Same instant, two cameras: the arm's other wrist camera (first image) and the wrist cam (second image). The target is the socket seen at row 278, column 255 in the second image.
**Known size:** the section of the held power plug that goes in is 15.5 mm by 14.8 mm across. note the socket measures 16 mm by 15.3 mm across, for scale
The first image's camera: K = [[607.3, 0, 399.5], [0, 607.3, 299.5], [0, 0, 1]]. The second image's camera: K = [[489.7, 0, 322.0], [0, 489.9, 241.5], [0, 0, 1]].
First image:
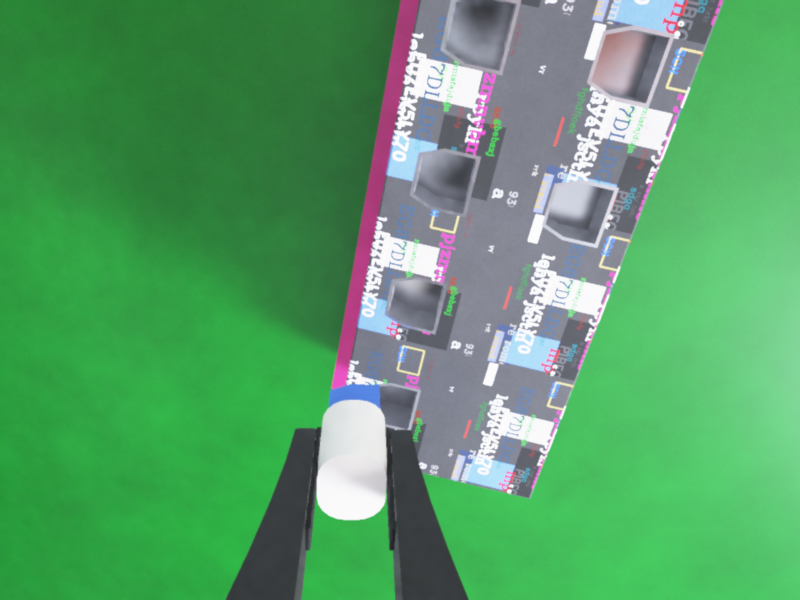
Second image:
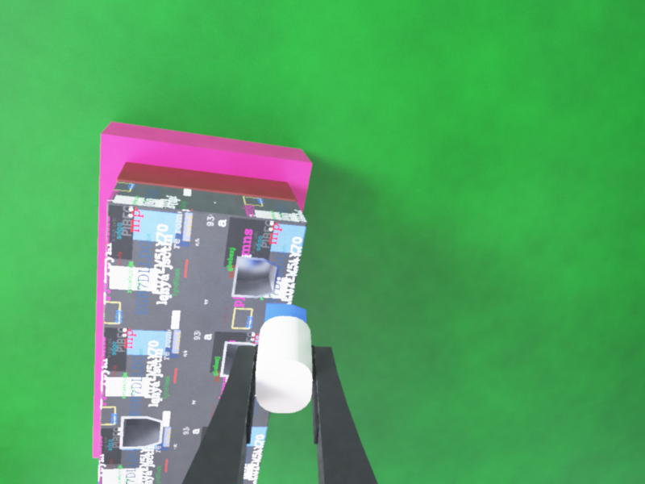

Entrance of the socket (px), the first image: (390, 405)
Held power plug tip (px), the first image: (354, 405)
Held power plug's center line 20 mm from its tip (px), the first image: (353, 446)
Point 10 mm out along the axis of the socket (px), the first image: (386, 423)
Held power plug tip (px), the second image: (285, 321)
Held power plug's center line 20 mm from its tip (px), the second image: (284, 353)
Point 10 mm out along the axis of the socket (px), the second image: (258, 290)
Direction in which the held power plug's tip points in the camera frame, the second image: [-0.05, -0.42, 0.91]
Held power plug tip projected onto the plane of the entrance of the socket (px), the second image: (279, 299)
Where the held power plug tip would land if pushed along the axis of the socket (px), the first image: (363, 376)
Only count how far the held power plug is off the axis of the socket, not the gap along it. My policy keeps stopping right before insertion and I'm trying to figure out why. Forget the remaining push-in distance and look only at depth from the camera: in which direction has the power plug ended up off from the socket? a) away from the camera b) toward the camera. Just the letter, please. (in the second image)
a
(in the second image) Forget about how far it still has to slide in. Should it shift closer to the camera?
Yes
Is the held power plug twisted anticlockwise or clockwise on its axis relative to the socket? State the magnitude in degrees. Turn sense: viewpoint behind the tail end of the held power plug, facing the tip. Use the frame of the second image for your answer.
8° anticlockwise
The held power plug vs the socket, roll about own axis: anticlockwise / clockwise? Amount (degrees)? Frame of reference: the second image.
8° anticlockwise
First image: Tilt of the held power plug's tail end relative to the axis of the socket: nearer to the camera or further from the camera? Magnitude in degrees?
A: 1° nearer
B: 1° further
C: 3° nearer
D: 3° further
C
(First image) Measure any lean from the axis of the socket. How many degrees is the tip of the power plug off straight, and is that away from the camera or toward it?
3°, away from the camera
